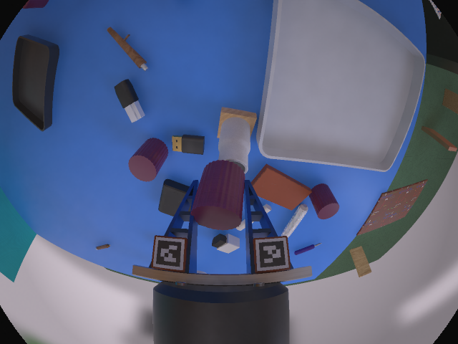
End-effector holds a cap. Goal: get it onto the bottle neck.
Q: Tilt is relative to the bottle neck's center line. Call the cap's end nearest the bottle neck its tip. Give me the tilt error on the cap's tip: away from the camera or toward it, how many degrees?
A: Away from the camera, 9°
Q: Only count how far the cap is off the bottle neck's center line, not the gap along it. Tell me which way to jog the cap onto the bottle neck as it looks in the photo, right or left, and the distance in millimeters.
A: Right, 5.1 millimeters
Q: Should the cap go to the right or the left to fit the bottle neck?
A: It should go to the right.
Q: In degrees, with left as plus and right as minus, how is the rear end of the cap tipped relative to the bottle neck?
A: +3°
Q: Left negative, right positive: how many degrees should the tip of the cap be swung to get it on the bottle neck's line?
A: -3°
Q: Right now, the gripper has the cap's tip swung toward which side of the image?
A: Right
